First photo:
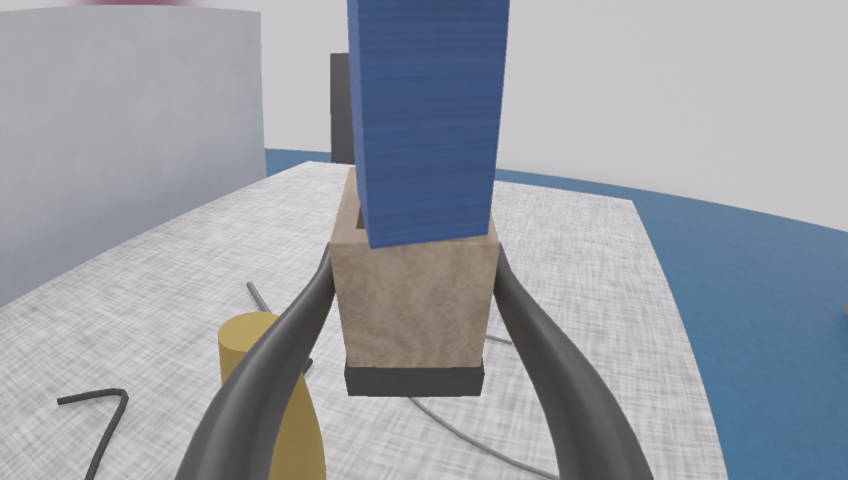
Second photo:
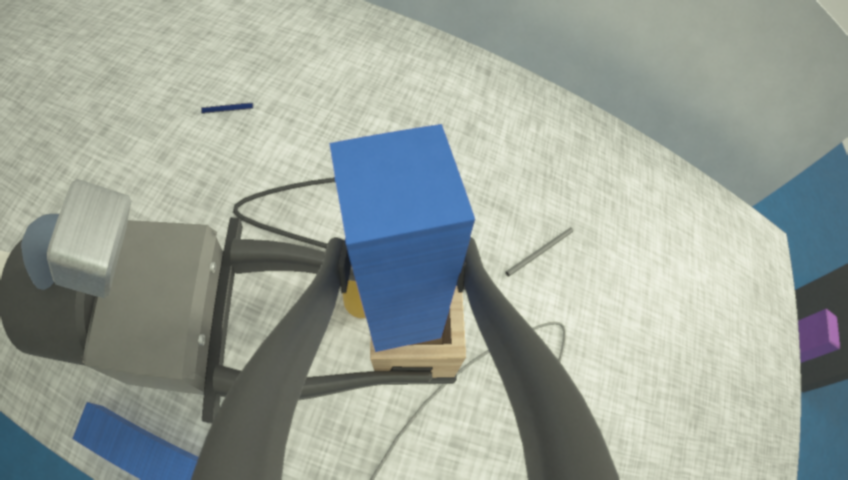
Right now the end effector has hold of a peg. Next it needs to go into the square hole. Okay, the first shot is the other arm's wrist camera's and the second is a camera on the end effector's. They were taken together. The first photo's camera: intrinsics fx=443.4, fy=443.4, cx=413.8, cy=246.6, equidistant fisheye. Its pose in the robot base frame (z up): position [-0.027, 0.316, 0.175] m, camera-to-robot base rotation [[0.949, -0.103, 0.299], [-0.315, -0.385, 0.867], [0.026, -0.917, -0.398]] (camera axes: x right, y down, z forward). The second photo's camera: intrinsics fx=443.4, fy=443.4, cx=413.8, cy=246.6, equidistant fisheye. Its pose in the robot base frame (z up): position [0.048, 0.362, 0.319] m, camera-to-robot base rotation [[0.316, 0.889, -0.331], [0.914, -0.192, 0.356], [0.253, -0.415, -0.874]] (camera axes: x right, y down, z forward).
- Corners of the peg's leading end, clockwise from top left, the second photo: (362,291), (425,278), (440,338), (375,352)
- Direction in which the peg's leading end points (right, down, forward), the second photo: [-0.02, 0.45, 0.90]
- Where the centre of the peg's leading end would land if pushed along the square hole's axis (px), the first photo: (417,213)

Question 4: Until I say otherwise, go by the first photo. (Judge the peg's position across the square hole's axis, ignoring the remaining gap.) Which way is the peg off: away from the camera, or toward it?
toward
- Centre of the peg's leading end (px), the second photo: (400,314)
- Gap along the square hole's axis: 0.9 mm
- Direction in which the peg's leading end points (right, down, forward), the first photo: [-0.01, 0.80, 0.60]

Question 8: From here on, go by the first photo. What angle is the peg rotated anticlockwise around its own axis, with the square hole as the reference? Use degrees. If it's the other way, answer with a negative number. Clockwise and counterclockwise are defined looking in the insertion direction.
12.2

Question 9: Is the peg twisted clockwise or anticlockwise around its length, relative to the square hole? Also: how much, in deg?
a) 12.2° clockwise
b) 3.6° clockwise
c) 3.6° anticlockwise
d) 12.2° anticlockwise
d
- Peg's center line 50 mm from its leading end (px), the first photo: (419,11)
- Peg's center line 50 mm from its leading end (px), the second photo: (399,268)
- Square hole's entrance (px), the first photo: (414,198)

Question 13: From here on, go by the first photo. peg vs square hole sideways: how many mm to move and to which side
0.8 mm, left

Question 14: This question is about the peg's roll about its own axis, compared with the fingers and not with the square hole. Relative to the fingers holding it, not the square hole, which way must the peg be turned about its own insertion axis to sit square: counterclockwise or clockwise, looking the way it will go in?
Clockwise

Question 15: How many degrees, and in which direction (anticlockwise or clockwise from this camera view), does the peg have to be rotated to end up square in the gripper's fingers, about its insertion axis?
12.2°, clockwise
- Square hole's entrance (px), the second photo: (417,313)

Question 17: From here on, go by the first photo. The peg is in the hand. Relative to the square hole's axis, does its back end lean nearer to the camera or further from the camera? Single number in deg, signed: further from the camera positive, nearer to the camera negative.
-0.1
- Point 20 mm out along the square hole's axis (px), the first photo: (414,130)
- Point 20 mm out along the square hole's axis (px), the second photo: (418,297)

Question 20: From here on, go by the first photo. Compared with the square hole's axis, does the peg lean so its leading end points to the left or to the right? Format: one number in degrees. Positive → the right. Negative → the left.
-0.3

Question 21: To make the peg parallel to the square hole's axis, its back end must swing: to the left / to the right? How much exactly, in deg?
Left, 0.3°
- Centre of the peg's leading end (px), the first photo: (417,210)
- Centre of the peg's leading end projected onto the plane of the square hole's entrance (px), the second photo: (400,314)

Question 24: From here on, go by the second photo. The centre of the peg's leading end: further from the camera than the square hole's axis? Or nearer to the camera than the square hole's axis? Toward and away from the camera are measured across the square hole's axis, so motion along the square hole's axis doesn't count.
Nearer

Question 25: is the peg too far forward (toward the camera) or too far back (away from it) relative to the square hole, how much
too far forward, 1.2 mm
